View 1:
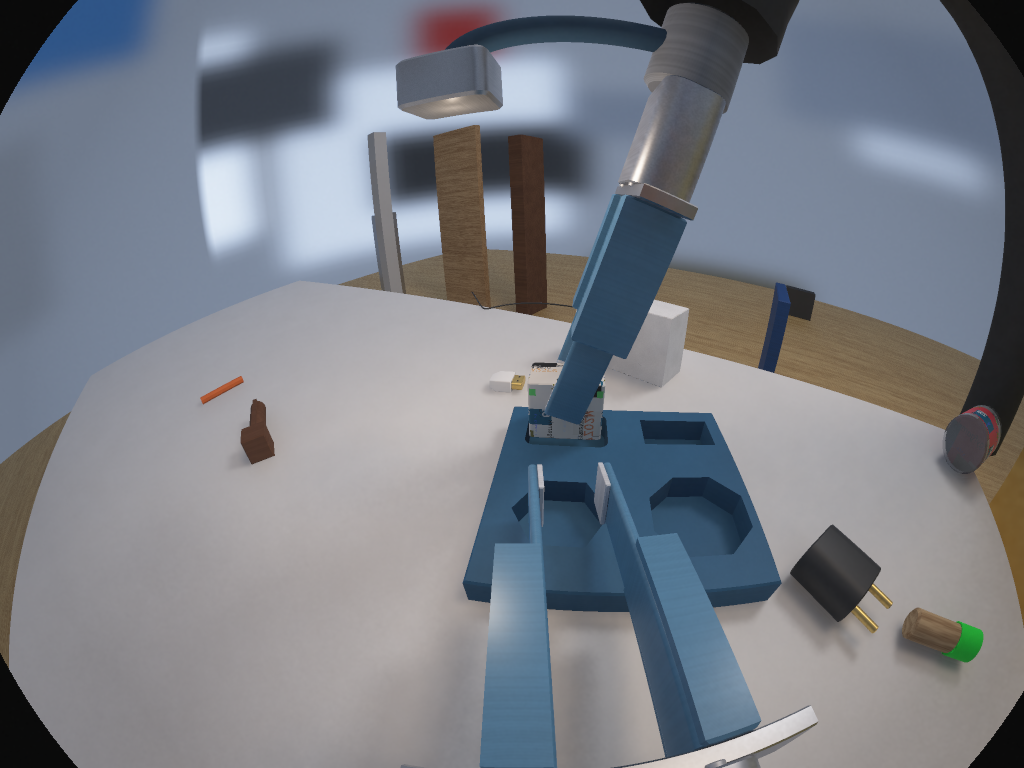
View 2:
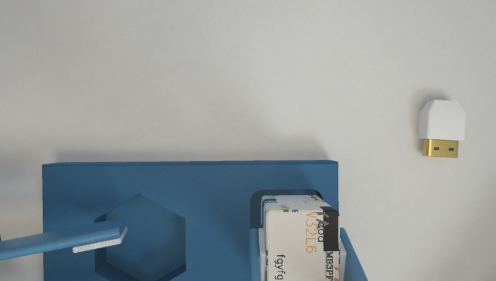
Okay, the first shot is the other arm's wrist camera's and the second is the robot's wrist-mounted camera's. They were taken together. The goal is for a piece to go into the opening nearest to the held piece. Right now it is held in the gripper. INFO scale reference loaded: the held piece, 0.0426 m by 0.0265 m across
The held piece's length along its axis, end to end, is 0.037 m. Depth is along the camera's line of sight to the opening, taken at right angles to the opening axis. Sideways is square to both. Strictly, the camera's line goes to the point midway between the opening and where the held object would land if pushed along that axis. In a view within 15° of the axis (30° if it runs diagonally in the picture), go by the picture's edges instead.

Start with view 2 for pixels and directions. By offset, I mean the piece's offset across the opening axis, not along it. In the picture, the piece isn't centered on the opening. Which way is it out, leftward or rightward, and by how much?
Rightward, 2 mm

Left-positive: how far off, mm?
-2 mm
